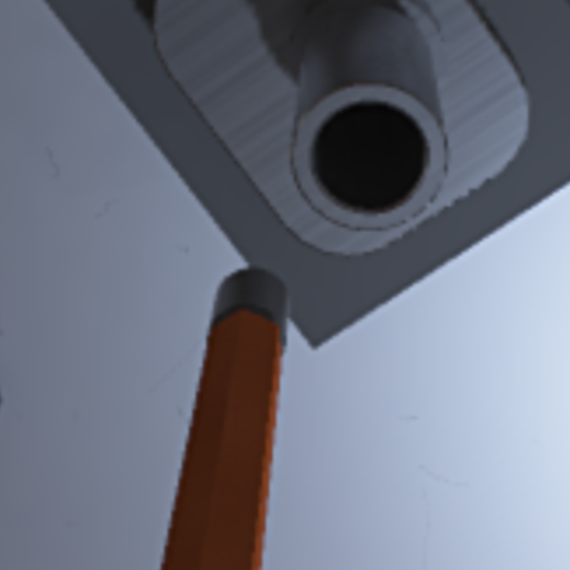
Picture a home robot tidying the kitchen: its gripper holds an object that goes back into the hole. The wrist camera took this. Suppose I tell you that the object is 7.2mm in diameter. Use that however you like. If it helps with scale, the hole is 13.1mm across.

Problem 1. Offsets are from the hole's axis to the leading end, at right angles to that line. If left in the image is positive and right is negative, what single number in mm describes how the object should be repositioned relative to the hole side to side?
-11 mm
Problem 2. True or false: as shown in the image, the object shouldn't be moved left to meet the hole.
True
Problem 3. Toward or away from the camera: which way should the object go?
Toward the camera
